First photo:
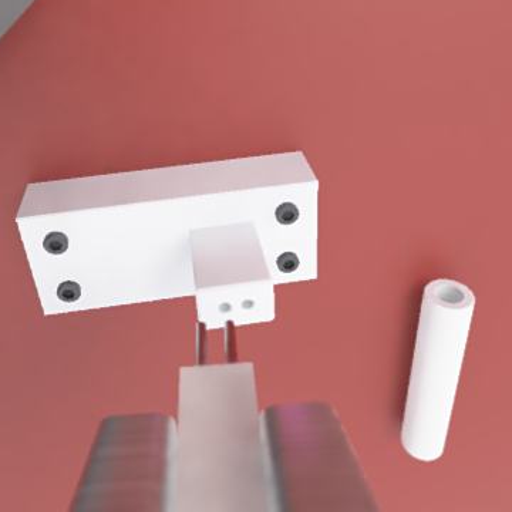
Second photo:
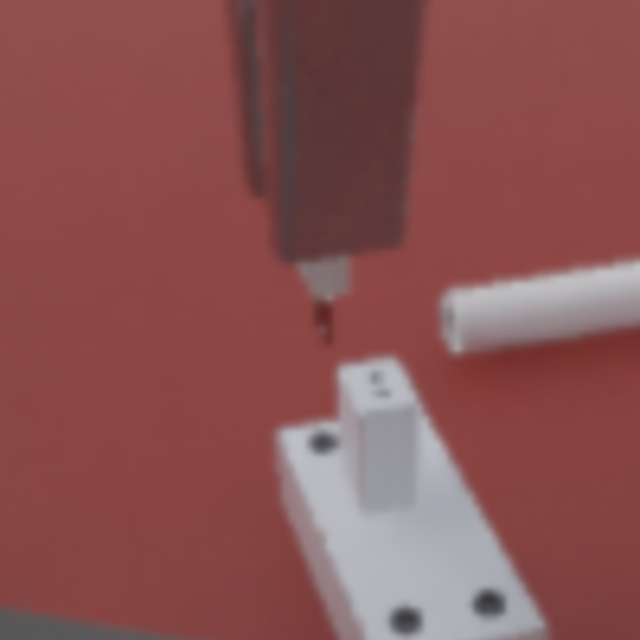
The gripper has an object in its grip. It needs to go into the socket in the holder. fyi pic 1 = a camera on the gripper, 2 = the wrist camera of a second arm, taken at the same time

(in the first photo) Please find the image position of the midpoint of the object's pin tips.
(215, 324)
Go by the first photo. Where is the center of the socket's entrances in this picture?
(236, 306)
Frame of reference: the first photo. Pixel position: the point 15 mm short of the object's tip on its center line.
(219, 429)
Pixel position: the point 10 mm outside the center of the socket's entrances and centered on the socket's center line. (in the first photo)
(246, 357)
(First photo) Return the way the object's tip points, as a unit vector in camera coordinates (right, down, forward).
[-0.03, -0.49, 0.87]
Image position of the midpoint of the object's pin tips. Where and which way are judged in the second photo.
(324, 335)
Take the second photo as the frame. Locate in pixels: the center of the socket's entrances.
(378, 384)
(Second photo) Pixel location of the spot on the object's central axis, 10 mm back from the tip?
(322, 267)
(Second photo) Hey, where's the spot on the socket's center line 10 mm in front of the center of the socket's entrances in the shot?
(376, 317)
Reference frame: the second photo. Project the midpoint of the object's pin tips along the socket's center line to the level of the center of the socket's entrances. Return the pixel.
(327, 410)
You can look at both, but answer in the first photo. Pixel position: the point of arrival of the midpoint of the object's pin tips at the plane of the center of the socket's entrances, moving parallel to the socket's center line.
(206, 269)
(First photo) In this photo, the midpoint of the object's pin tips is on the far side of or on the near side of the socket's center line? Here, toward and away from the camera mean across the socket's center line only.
near side
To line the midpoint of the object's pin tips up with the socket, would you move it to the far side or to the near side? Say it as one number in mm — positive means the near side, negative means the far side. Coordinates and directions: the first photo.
-8
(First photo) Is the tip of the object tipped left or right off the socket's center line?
right
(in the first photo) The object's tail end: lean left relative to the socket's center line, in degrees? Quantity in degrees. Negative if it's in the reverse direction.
+5
